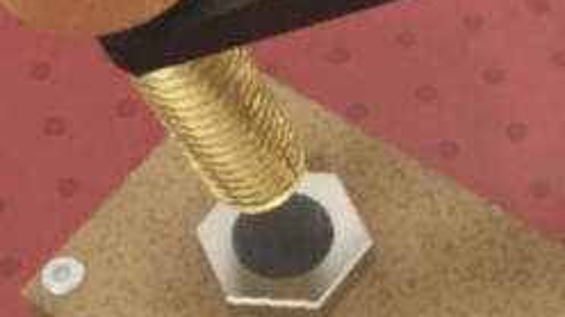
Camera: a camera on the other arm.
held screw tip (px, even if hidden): (257, 170)
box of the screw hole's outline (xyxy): [230, 191, 334, 279]
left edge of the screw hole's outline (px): (231, 246)
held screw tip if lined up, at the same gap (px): (273, 198)
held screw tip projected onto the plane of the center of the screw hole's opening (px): (267, 206)
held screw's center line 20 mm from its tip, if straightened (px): (236, 91)

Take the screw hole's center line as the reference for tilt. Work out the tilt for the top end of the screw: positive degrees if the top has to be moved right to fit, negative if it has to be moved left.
+10°

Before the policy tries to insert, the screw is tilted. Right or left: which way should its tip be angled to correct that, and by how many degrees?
Left, 10 degrees

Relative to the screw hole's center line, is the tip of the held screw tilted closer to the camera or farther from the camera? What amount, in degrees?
3° farther

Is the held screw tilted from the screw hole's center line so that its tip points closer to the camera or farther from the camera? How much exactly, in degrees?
3° farther

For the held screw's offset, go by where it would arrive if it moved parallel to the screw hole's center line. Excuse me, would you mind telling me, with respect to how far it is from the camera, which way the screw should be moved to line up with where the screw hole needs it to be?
Nearer the camera

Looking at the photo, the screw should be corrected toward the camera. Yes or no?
Yes
